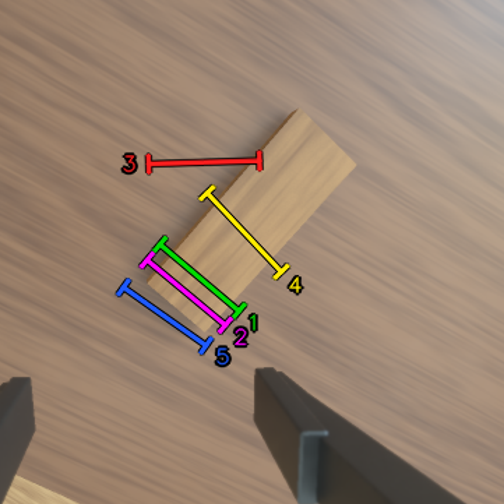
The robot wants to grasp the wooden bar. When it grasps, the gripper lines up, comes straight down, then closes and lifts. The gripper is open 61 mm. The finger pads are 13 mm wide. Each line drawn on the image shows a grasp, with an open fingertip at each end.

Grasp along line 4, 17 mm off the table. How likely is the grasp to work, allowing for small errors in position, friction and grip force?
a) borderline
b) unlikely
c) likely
b
